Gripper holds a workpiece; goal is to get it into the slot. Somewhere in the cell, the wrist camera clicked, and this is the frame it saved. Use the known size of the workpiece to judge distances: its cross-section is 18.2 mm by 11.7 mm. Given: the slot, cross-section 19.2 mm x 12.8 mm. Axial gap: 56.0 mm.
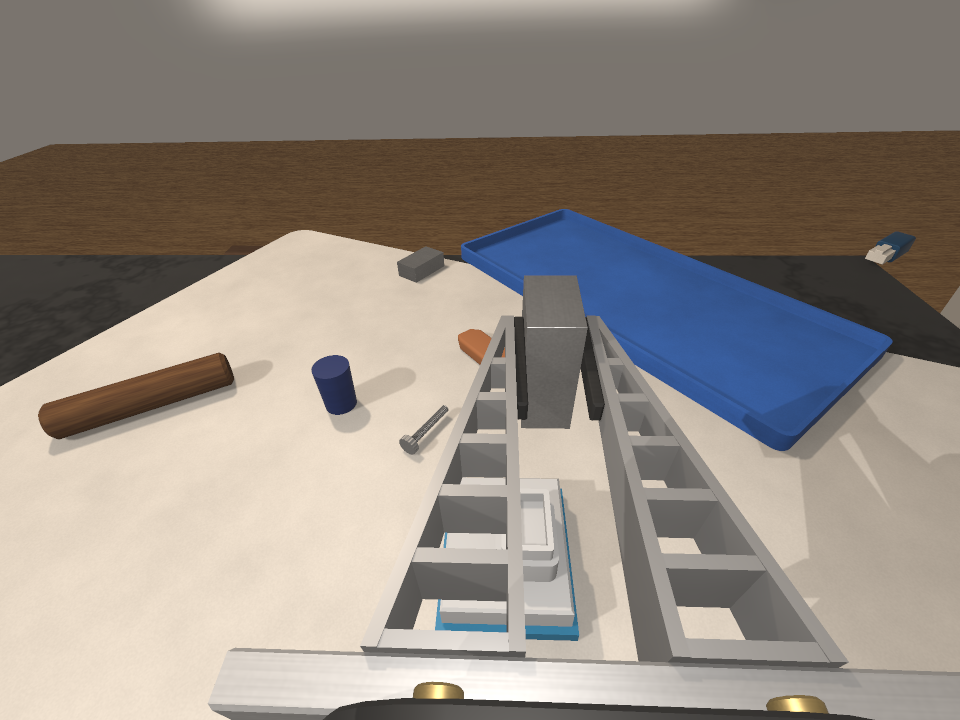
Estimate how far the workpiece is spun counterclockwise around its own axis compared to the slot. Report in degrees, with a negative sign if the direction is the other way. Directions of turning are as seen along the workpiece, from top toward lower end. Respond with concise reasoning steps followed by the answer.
Across its lower end, its midline runs from x=520, y=400 to x=566, y=400
Matched to the slot, that would run from x=520, y=400 to x=566, y=400
So it's rolled about 0°
Final answer: 0

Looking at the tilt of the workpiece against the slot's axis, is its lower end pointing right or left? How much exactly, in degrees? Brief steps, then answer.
Lower end at x=543, y=400
30 mm back along its center line: x=552, y=306
If it were straight, that would be at x=551, y=300
The difference has a component of 2.1 px right
At about 4.73 px/mm, that's 2.1 / 4.73 = 0.4 mm
Its top leans asin(0.4 / 30) = 1° that way, so its lower end points left
Final answer: left, 1°

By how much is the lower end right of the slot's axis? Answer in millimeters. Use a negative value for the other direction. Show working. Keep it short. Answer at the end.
Lower end at x=543, y=400, slot at x=526, y=517
Gap along the axis ≈ 56.0 mm
Pushed straight in, it lands at x=533, y=521
Its miss has a component of 7.1 px right
Scale that way ≈ 3.03 px/mm
Offset = 7.1 / 3.03 = 2.3 mm
Final answer: 2.3

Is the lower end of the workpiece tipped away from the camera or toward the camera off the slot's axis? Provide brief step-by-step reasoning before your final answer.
If it were straight, the workpiece would be seen about 46° from end-on
It's seen about 42° from end-on
Its top leans 46 - 42 = 4° toward the camera, so its lower end points away from the camera
Final answer: away
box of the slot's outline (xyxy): [507, 493, 547, 545]
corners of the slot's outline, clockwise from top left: x=507, y=493, x=543, y=493, x=547, y=545, x=507, y=544
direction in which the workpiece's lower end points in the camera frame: [0.02, 0.73, 0.69]
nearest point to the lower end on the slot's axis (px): x=534, y=396
